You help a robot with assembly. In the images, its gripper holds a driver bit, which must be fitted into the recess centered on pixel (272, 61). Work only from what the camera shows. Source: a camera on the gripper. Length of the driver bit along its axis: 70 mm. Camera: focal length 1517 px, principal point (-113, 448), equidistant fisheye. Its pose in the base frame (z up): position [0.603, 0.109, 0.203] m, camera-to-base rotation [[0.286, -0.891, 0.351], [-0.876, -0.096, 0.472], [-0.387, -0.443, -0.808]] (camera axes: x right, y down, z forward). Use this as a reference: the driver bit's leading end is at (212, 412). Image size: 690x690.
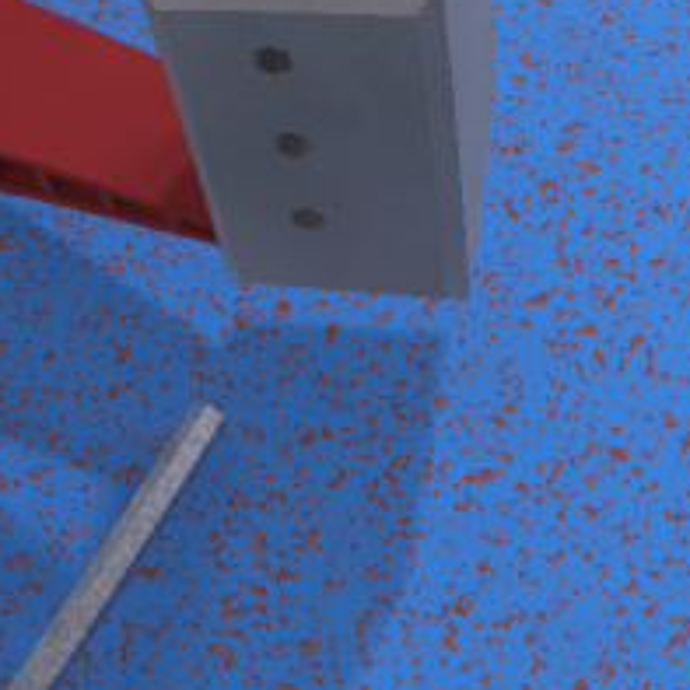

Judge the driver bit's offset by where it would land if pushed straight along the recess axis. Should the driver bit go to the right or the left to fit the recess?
It should go to the left.
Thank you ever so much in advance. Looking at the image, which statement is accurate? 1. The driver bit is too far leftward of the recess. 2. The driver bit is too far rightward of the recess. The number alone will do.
2
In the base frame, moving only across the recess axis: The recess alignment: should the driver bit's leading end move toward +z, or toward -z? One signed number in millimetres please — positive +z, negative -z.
5.2
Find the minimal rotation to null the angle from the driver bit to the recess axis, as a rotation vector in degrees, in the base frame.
[1, -1, 18]
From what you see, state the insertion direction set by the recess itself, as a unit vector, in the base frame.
[1.00, 0.00, -0.03]
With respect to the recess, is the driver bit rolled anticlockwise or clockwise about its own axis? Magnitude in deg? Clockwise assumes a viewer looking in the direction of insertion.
Hard to tell from this view: probably between 27° clockwise and 8° anticlockwise. A closer look or another angle would help.
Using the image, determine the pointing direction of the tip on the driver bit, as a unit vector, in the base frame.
[0.95, -0.31, -0.04]
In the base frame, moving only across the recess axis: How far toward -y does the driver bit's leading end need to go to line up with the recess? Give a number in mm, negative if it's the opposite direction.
-0.2
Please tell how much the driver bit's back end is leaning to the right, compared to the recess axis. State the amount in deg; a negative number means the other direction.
-18
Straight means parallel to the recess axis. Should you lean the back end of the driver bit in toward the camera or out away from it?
toward
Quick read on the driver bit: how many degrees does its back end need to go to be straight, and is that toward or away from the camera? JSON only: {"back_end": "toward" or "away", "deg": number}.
{"back_end": "toward", "deg": 5}
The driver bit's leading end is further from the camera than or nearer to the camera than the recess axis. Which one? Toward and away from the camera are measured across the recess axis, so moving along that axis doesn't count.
Further
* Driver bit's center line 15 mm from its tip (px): (128, 544)
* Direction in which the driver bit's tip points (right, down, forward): [0.56, -0.80, 0.22]
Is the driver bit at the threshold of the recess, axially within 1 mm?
No
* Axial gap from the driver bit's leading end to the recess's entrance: 38.7 mm
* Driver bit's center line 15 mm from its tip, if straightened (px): (176, 559)
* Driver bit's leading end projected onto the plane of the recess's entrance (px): (283, 93)
